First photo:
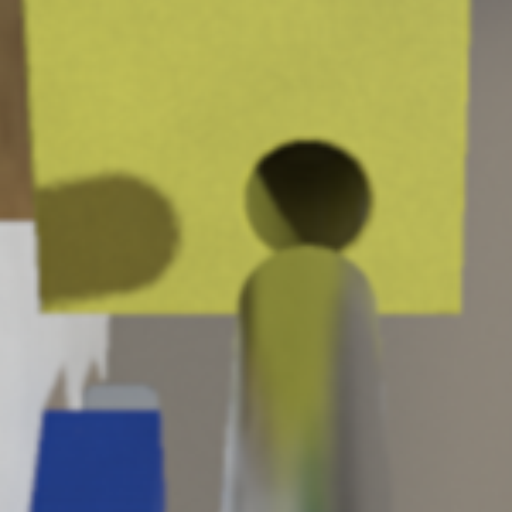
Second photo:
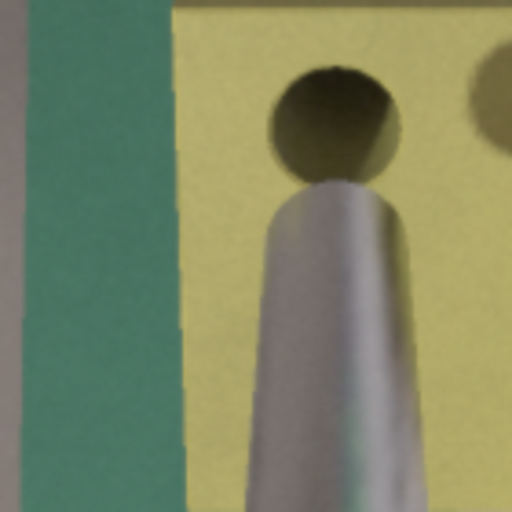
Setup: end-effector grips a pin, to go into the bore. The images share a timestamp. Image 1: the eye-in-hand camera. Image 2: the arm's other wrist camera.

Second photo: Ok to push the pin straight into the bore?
Yes. It's lined up and straight, so push it straight in.

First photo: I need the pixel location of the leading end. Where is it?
(307, 312)

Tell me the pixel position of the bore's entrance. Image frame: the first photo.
(307, 202)

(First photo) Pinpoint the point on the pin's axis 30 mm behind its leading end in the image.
(307, 461)

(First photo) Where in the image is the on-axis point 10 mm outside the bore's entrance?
(307, 236)

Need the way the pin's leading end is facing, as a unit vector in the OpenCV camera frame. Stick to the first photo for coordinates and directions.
[0.00, -0.43, 0.90]

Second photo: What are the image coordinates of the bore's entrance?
(336, 130)

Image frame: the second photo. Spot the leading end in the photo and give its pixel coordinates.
(336, 249)

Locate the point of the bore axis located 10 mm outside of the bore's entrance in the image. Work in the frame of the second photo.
(336, 166)

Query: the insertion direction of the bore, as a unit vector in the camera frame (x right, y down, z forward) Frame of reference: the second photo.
[0.00, -0.43, 0.90]

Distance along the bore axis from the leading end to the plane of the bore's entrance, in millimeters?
30.0 mm

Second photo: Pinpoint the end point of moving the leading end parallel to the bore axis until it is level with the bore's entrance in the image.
(337, 131)

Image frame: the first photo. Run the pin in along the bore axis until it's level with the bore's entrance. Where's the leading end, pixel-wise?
(306, 201)
